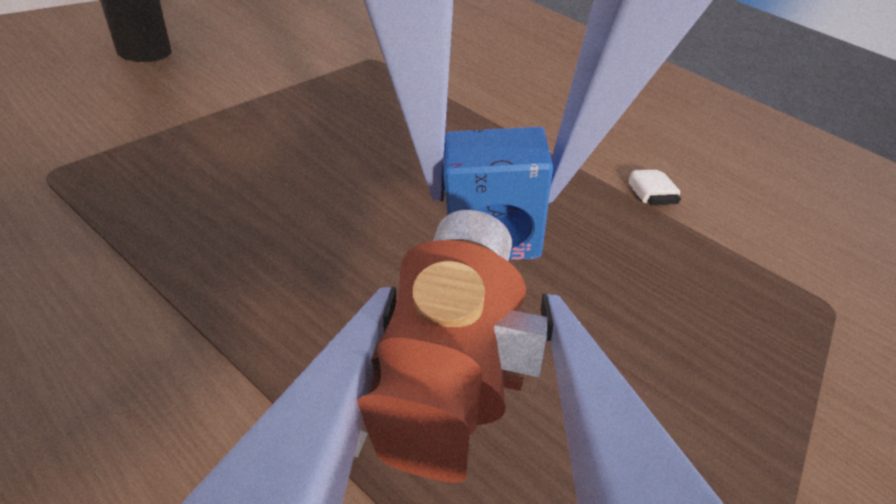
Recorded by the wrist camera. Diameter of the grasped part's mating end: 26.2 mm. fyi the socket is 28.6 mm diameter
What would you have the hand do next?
Tilt the grasped part's tail end 14 degrees right, pivoting on its tip. Shift the grasped part 8.6 mm right and 22.0 mm away from the camera. Then slide it straight in.
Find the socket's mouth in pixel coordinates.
(497, 230)
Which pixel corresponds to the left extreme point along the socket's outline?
(462, 233)
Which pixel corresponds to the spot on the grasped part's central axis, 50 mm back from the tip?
(439, 364)
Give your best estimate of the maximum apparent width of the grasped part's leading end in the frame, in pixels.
72 px
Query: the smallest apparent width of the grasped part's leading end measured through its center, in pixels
46 px
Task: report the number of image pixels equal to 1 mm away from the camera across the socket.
1.7
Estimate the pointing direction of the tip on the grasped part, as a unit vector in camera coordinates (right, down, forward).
[0.24, -0.76, 0.61]
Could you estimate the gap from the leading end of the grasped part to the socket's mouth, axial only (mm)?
21.2 mm
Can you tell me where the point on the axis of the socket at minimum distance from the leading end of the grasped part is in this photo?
(501, 272)
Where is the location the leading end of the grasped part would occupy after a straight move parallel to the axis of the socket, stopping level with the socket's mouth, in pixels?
(472, 193)
